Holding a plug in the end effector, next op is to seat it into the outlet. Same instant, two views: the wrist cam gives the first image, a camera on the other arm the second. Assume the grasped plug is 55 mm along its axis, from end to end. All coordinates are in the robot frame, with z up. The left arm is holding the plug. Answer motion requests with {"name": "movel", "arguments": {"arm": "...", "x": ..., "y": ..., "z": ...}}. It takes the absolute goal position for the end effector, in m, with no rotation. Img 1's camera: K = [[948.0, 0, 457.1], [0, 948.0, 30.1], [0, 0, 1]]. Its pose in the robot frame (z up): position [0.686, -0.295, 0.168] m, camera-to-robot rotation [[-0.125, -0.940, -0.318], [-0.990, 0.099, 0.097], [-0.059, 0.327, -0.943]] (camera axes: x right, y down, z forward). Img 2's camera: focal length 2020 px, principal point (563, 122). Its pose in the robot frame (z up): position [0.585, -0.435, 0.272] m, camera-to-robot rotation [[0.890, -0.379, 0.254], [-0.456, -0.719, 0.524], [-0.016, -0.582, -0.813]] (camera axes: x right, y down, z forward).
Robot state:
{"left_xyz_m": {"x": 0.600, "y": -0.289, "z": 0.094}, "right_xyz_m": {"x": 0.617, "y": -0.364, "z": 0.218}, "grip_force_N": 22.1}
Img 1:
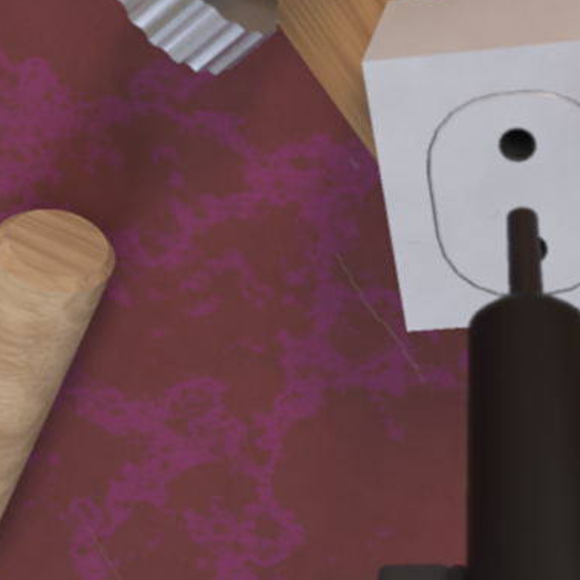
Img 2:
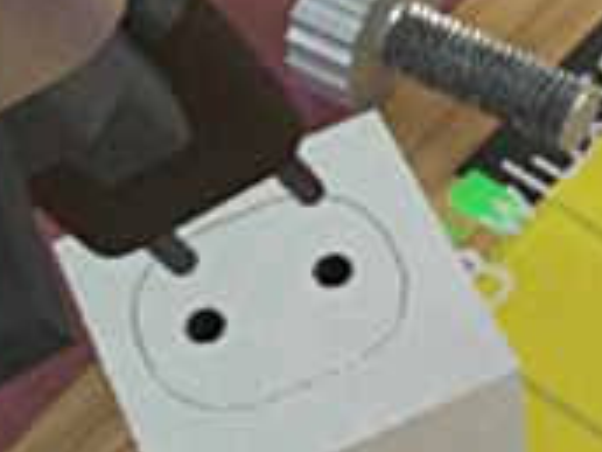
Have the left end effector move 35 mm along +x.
{"name": "movel", "arguments": {"arm": "left", "x": 0.635, "y": -0.289, "z": 0.094}}
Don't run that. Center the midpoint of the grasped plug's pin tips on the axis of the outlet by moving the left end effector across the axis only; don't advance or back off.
{"name": "movel", "arguments": {"arm": "left", "x": 0.600, "y": -0.289, "z": 0.094}}
